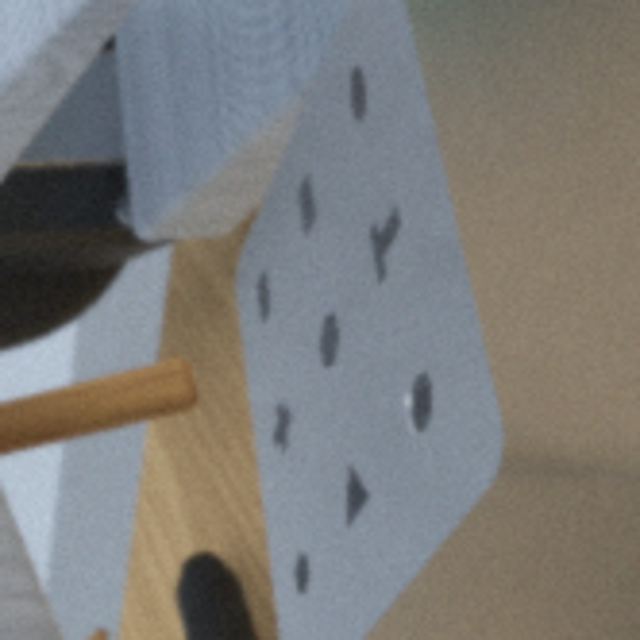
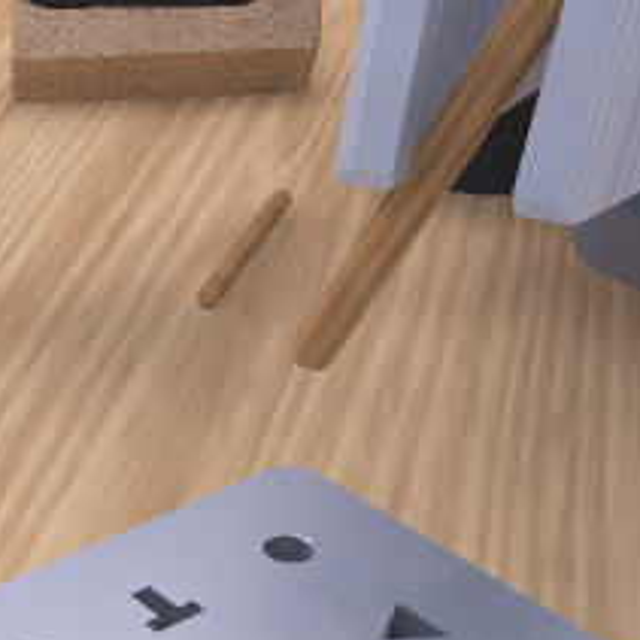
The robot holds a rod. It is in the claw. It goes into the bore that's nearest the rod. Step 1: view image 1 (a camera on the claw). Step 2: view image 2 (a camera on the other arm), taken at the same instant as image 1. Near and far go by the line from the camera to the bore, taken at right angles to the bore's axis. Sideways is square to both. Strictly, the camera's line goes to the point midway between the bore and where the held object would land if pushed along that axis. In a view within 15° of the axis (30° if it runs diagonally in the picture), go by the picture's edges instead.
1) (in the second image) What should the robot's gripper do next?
Swing the rod's rear end 20° left and 7° to the far side, pivoting on its tip. Move the rod 1.6 mm right and 3.3 mm to the near side. Then slide it straight in.
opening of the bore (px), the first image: (418, 401)
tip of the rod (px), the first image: (194, 381)
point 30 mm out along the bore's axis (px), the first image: (40, 381)
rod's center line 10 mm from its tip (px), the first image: (65, 413)
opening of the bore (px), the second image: (288, 547)
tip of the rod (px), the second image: (306, 360)
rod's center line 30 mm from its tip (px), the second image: (504, 59)
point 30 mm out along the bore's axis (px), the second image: (344, 262)
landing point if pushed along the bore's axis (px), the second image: (275, 526)
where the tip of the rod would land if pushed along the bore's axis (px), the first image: (438, 394)
